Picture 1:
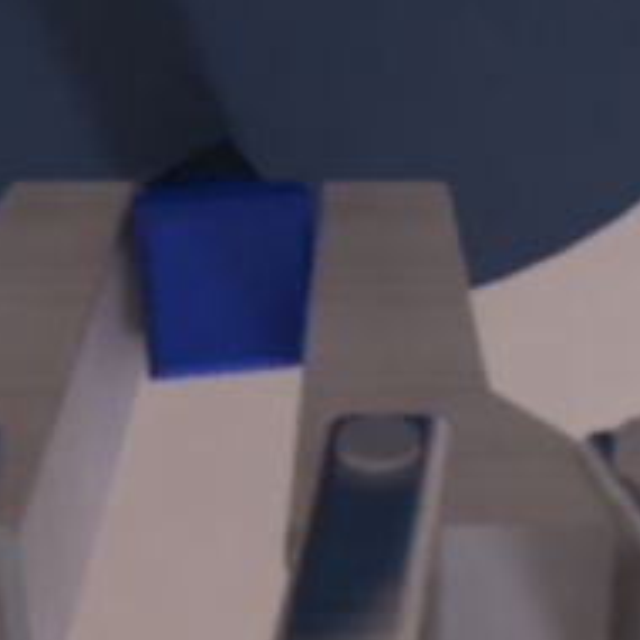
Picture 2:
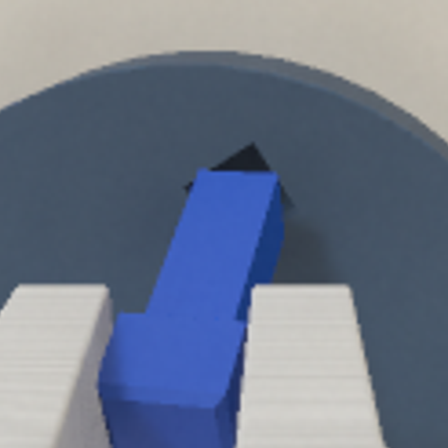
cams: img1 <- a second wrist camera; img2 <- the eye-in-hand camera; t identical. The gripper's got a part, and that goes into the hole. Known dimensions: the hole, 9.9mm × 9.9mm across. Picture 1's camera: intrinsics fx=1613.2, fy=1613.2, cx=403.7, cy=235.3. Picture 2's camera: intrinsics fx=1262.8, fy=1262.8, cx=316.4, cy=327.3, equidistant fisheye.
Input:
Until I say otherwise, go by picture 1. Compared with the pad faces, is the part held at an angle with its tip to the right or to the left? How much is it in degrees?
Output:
Left, 10°
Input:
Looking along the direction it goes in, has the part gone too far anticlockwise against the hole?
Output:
No
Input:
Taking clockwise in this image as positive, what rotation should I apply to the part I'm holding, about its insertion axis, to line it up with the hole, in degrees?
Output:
-33°
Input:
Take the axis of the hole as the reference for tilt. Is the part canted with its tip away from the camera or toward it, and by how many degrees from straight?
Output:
Tip away from the camera, 29°
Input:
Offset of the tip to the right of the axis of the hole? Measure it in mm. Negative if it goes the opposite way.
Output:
-0.5
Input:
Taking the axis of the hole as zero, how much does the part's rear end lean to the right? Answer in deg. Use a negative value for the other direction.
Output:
3
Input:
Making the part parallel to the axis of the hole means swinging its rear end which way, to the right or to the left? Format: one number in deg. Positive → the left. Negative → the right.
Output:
3
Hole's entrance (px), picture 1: (215,196)
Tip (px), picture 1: (207,224)
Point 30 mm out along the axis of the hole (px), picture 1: (198,412)
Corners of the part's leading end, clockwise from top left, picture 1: (154,179), (253,171), (260,268), (162,276)
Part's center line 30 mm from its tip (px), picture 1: (226,276)
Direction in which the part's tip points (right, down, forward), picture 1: [-0.17, -0.14, 0.98]
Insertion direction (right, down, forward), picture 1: [-0.05, -0.60, 0.80]
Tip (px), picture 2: (242,203)
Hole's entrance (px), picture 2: (241,199)
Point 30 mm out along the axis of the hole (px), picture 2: (207,259)
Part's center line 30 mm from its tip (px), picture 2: (179,397)
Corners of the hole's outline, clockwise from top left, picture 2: (183,186), (253,142), (299,212), (229,255)
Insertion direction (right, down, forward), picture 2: [0.05, -0.29, 0.96]
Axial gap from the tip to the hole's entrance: 4.0 mm
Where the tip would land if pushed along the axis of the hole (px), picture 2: (245,196)
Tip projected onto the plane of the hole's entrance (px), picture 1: (209,199)
